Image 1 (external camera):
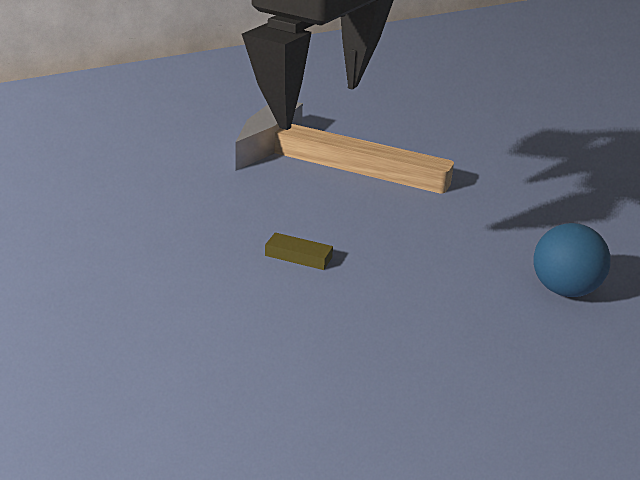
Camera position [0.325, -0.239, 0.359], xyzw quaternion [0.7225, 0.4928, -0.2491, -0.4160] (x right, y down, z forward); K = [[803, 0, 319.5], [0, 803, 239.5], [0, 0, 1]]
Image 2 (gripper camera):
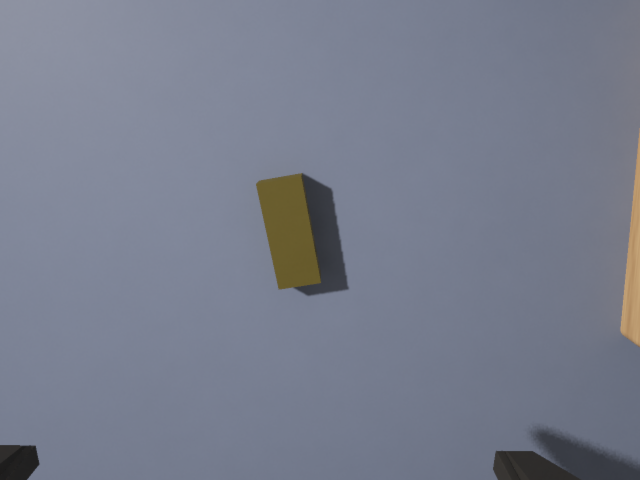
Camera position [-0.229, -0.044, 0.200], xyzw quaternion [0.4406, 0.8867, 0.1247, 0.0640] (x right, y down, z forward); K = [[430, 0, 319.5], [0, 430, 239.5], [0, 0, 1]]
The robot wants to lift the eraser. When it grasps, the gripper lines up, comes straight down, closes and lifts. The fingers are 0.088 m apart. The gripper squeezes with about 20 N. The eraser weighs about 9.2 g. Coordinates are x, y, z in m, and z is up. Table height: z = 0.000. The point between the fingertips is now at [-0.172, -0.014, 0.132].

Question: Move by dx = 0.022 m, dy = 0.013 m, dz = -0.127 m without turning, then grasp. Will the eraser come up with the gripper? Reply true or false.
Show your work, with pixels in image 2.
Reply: Open fingertips: [204, 302] and [382, 304]
Their height above the table: 0.005 m
Way in: clear.
Between the pads: nothing. They close 0.008 m to the side of it.
Answer: false

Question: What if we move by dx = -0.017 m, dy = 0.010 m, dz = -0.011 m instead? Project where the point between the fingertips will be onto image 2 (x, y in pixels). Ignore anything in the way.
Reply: [356, 389]

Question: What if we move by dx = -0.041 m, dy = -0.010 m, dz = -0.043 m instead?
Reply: [345, 211]

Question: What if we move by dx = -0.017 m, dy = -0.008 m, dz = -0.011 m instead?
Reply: [286, 343]

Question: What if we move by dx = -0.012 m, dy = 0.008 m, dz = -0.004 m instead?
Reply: [336, 422]

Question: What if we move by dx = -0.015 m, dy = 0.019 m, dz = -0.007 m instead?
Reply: [386, 427]

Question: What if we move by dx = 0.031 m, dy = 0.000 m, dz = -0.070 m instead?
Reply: [241, 365]

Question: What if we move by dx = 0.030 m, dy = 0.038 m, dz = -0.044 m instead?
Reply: [325, 472]
